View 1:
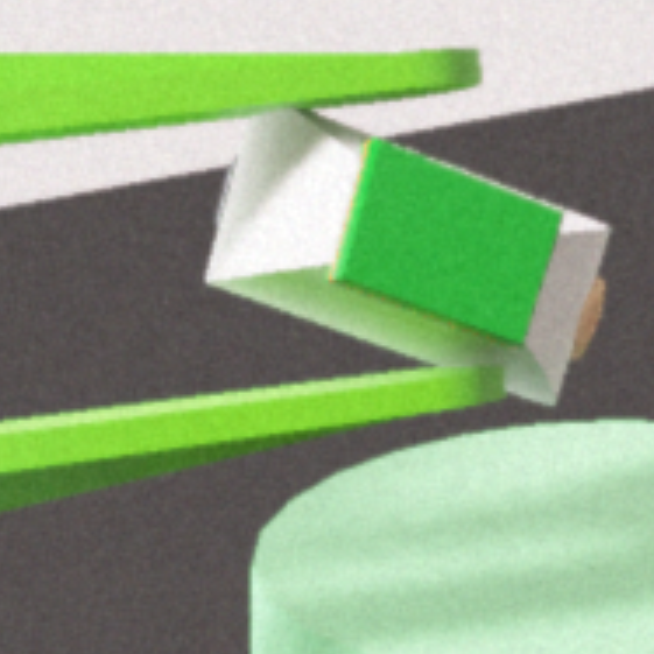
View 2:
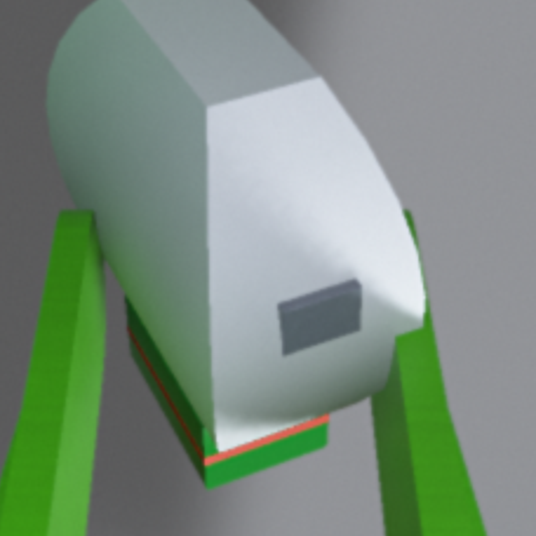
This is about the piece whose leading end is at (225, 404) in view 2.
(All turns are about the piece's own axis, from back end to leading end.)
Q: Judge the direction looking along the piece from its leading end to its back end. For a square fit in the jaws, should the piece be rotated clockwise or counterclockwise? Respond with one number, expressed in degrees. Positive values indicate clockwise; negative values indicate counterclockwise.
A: -24
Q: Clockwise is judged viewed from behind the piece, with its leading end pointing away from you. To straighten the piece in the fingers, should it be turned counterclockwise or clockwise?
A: Clockwise
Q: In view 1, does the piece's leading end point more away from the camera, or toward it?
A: Toward
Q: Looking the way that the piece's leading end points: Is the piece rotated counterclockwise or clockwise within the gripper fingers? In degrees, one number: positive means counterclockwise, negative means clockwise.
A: 24
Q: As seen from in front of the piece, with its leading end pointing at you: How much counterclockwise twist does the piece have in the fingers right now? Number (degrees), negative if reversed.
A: -24
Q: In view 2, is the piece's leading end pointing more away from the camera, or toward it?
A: Away
